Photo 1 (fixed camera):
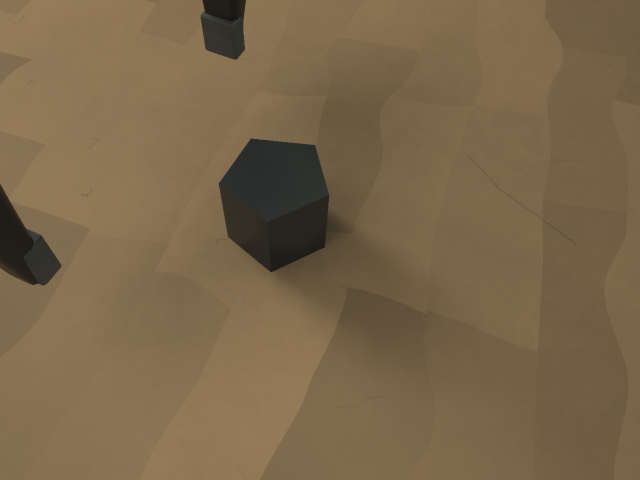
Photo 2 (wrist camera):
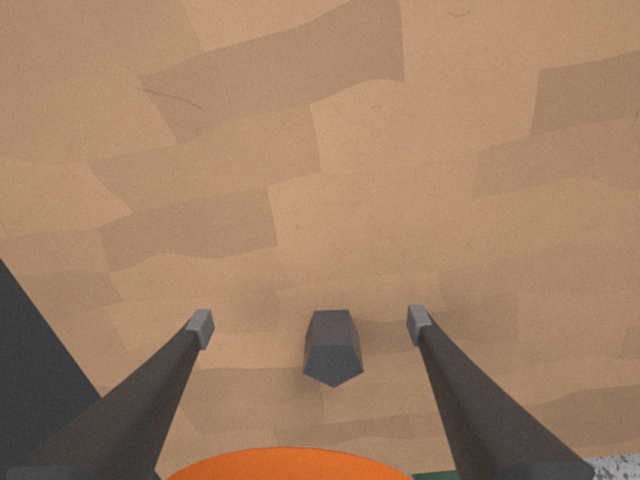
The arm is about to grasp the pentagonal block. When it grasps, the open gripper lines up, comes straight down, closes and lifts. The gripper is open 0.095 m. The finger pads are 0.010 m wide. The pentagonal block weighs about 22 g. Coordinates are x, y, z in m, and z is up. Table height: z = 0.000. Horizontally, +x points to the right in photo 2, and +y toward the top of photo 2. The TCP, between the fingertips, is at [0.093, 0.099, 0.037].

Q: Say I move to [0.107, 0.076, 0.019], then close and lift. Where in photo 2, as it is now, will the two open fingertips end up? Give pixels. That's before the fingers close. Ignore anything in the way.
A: [252, 329] and [418, 326]

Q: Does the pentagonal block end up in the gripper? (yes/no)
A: yes

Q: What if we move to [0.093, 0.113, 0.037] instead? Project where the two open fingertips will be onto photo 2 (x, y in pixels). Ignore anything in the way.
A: [209, 296] and [410, 292]

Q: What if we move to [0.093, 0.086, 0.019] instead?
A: [226, 315] and [396, 312]
